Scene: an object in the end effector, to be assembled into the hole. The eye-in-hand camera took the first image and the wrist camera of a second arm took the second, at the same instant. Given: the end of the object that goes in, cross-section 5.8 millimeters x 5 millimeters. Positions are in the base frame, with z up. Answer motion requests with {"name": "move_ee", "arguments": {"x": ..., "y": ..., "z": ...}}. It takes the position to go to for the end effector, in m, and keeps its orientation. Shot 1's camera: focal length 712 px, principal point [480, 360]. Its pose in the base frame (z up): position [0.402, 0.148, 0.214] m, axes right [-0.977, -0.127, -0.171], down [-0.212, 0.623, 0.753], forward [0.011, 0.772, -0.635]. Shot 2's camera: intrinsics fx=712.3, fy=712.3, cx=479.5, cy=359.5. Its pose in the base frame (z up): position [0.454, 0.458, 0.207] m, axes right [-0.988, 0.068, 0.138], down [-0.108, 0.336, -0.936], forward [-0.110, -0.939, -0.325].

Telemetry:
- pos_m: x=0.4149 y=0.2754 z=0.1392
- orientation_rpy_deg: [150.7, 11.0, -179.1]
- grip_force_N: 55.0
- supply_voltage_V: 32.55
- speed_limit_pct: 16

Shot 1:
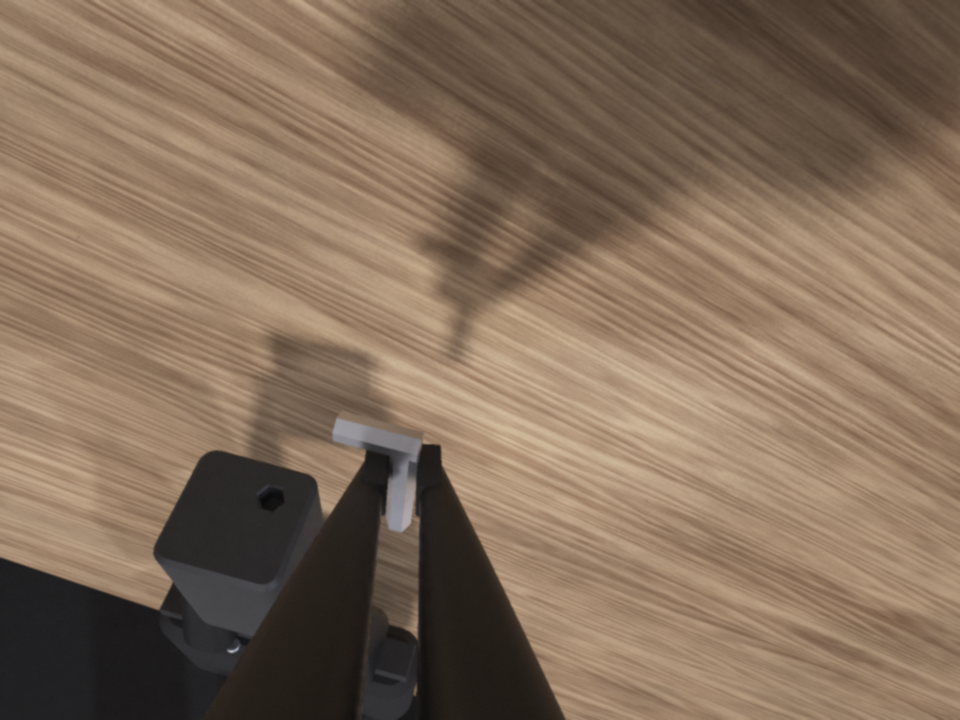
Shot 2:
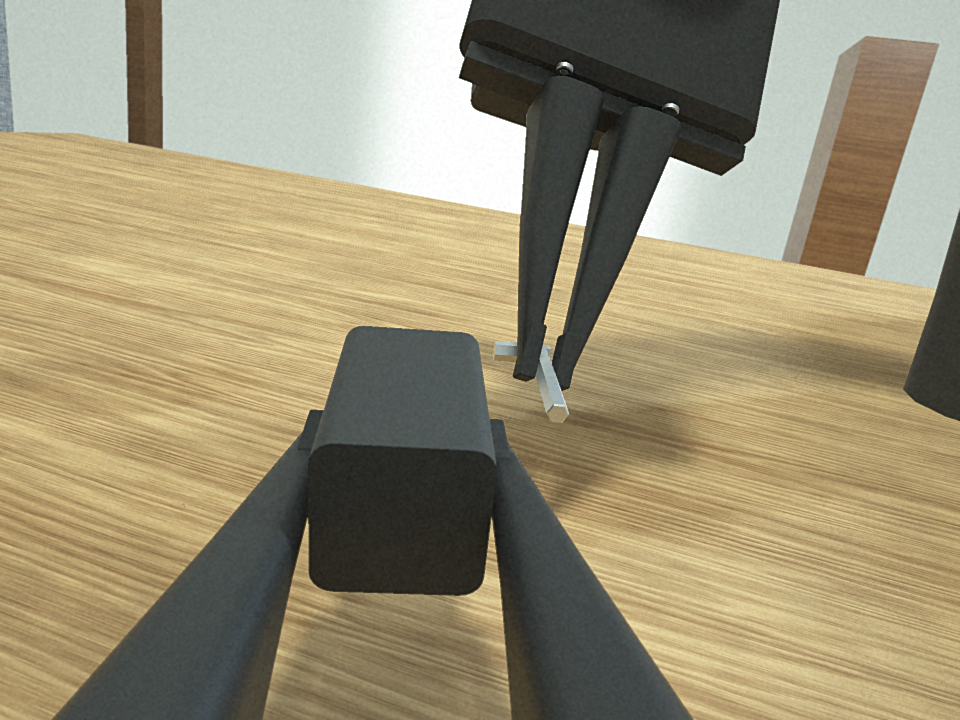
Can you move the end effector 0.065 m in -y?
{"name": "move_ee", "arguments": {"x": 0.4149, "y": 0.2104, "z": 0.1392}}
